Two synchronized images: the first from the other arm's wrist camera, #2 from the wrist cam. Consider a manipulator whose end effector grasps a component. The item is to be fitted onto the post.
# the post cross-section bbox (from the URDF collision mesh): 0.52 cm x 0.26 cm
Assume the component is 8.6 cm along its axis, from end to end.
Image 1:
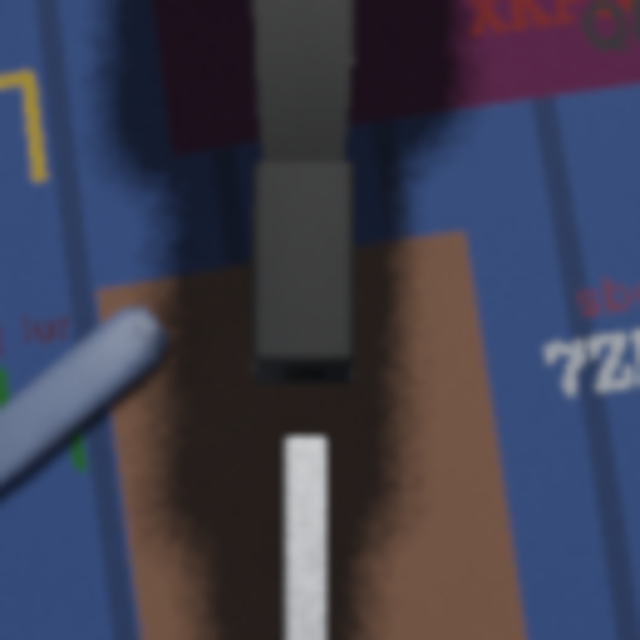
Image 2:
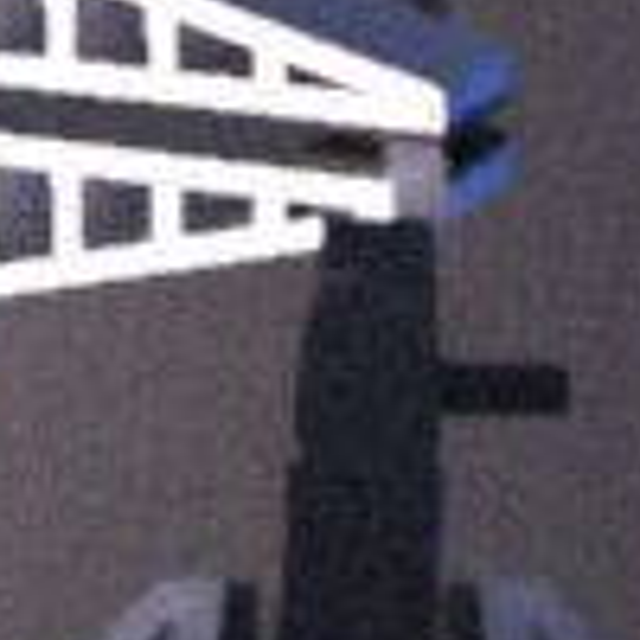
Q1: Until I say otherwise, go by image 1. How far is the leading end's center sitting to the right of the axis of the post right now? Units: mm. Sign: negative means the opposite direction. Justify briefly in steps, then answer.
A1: Leading end at (304, 373), post at (306, 442)
Gap along the axis ≈ 4.3 mm
Pushed straight on, it lands at (304, 434)
Its miss has a component of 1.7 px to the left
Scale that way ≈ 14.19 px/mm
Offset = 1.7 / 14.19 = 0.1 mm
=> -0.1
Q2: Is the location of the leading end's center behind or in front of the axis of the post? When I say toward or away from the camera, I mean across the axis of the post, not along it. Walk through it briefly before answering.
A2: Image 1: leading end at (304, 373), post at (306, 442)
Image 2: leading end at (376, 255), post at (420, 239)
Let g be the gap along the axis, d the offset away from image 1's camera, and s the offset to the right in image 1
s ≈ -0.1 mm
In image 1 it looks 4.9 mm out along the axis: 0.99 g - 0.15 d = 4.9
In image 2 it looks -3.9 mm across the axis (right is positive): 1.0 d - 0.08 s = -3.9
Solving: g = 4.4 mm, d = -3.9 mm
=> In front
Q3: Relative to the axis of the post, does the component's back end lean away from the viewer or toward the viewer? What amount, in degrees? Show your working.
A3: Leading end at (304, 373)
20 mm back along its center line: (304, 101)
If it were straight, that would be at (304, 103)
The difference has a component of 2.1 px toward the viewer
At about 4.62 px/mm, that's 2.1 / 4.62 = 0.5 mm
Its back end leans asin(0.5 / 20) = 1° that way, so its leading end points away from the viewer
=> Toward, 1 deg
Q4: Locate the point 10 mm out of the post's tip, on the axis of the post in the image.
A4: (306, 306)
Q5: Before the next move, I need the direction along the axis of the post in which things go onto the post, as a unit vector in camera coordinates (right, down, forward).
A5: [0.00, 1.00, -0.07]
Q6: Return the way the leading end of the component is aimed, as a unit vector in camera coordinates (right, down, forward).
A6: [0.00, 1.00, -0.05]
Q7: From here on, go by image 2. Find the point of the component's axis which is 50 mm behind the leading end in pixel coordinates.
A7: (364, 517)
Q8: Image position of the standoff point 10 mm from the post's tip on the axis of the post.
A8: (423, 280)
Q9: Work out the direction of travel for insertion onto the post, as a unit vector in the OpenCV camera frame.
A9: [0.01, -0.37, 0.93]
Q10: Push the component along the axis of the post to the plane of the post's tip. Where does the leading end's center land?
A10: (376, 238)
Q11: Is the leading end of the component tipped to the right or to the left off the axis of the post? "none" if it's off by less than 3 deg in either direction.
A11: none
